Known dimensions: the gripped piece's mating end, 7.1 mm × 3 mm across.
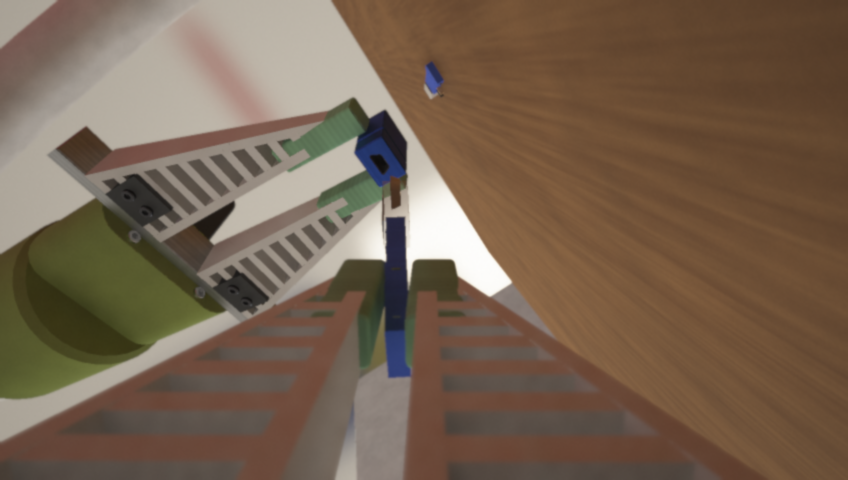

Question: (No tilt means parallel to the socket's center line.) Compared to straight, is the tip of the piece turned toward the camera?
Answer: No

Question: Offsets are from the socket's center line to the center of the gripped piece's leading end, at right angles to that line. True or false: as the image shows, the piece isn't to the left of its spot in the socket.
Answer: True

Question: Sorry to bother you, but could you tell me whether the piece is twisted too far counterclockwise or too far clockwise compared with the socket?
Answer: Clockwise

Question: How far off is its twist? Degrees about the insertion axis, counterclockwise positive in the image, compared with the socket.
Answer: -29

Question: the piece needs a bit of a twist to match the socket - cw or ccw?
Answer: ccw

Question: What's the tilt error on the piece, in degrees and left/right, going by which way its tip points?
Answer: 2° left

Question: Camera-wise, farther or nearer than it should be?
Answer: Farther

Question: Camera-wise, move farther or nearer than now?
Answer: Nearer

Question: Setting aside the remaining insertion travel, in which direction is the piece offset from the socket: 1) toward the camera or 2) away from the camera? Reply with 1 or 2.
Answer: 2
